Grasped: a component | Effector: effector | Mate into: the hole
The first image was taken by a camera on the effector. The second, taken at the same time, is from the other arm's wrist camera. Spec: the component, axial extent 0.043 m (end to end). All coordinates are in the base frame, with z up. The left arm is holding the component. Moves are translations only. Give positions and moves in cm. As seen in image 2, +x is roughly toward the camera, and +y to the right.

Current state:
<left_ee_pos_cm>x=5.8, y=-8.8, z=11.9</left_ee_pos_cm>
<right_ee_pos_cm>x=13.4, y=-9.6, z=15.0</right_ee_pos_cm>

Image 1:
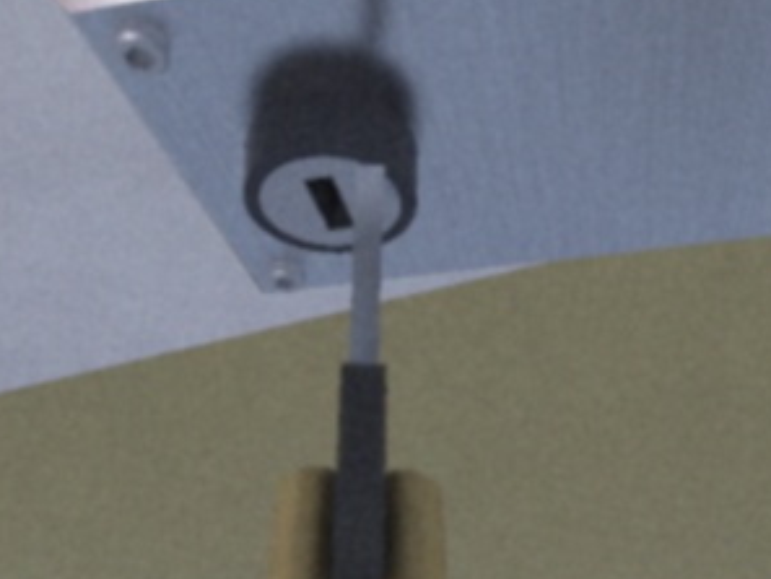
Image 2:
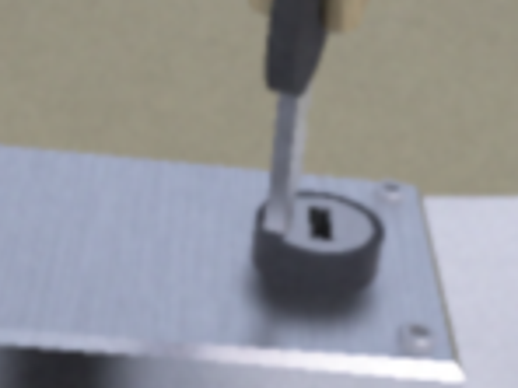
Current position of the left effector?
x=5.8, y=-8.8, z=11.9
